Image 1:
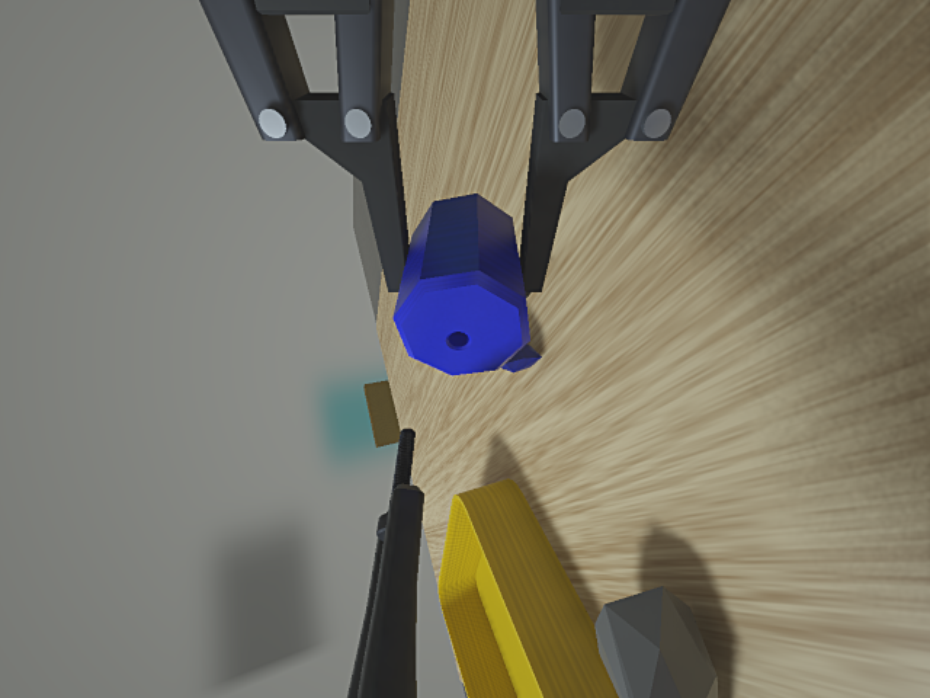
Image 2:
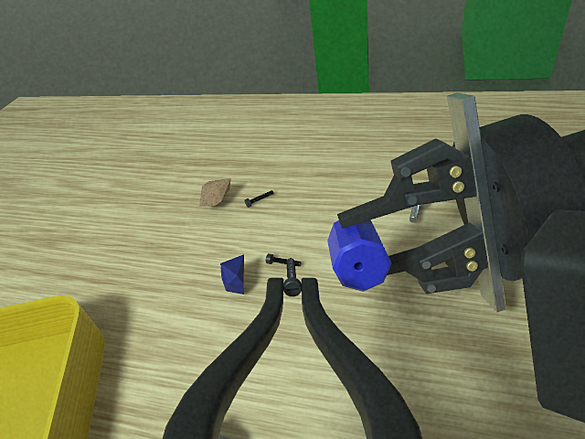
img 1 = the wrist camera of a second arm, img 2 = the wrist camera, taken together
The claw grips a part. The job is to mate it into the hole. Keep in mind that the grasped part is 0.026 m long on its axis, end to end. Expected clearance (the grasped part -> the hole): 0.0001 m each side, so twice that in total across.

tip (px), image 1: (408, 432)
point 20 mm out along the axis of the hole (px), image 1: (455, 423)
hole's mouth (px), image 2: (358, 266)
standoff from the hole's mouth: 2 mm
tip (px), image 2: (290, 261)

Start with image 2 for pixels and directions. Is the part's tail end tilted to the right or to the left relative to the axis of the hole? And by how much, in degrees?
right, 2°
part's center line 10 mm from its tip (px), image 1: (403, 467)

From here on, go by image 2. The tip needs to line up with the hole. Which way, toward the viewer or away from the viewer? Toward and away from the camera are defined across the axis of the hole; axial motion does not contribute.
away

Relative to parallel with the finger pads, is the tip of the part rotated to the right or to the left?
left
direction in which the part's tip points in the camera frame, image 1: [0.00, -0.67, 0.74]
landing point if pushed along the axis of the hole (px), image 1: (408, 426)
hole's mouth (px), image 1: (458, 341)
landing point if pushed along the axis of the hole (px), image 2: (290, 259)

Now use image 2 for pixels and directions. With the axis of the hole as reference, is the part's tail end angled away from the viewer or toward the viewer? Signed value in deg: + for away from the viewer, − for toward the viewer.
1
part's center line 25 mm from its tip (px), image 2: (292, 288)
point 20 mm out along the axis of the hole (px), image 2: (365, 288)

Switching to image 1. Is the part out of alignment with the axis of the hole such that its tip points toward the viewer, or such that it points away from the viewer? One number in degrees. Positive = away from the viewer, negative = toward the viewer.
2
